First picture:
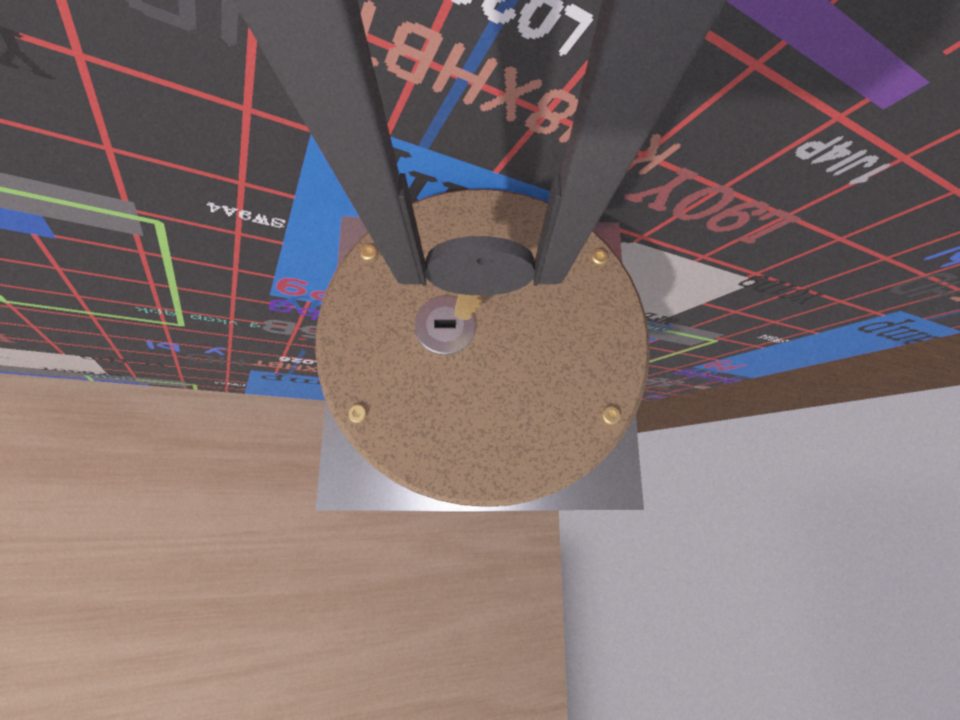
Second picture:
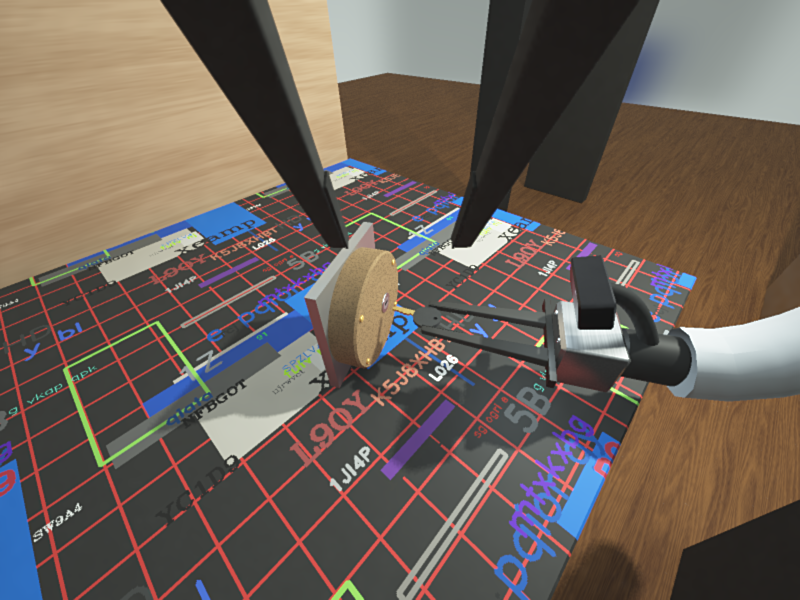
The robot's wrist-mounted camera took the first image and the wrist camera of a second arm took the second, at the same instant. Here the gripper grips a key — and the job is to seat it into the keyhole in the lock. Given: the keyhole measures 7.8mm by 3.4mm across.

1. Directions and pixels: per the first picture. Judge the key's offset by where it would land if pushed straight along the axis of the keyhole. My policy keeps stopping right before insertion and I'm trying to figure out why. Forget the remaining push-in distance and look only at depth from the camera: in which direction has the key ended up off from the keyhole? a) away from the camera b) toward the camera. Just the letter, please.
b
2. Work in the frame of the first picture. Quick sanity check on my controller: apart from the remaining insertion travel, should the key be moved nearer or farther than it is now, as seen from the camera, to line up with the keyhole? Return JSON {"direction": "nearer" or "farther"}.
{"direction": "farther"}
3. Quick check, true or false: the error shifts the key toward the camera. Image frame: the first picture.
True
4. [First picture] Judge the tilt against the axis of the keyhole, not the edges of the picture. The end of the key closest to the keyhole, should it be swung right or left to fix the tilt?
It should be swung right.
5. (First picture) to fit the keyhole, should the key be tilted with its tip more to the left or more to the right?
right
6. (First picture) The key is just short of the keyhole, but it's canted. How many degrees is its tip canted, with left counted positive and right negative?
+6°
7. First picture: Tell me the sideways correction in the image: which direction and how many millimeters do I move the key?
Left, 7 mm
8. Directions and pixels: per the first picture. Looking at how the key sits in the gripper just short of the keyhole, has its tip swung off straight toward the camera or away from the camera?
Its tip has swung 2° away from the camera.
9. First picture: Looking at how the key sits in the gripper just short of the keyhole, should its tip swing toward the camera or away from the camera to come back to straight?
Its tip should swing 2° toward the camera.
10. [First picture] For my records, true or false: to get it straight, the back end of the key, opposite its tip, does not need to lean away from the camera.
False
